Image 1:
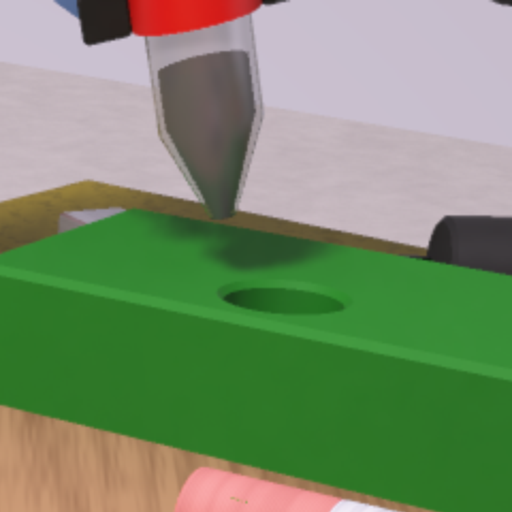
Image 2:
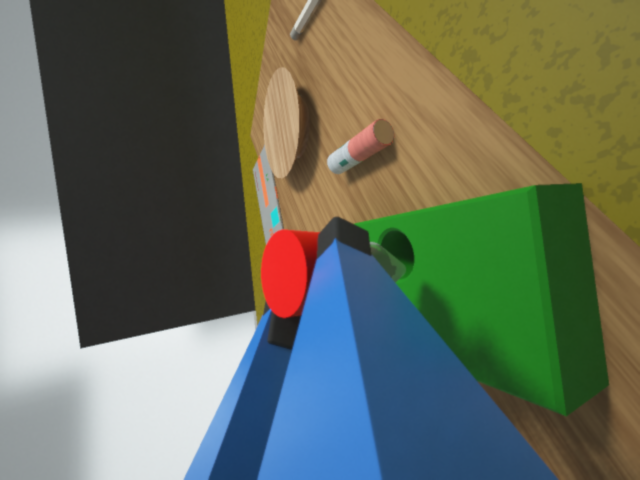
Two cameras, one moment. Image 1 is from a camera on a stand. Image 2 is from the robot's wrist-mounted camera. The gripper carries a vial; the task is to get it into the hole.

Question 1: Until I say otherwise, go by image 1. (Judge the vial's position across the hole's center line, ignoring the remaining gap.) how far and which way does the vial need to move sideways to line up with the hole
12.6 mm right
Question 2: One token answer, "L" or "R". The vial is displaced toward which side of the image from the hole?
L
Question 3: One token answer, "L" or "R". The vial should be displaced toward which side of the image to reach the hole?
R
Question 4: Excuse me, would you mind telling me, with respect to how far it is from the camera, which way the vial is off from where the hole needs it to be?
Too far from the camera
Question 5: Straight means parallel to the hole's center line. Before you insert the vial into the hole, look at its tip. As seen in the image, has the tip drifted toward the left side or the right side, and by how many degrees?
The right side, 14 degrees
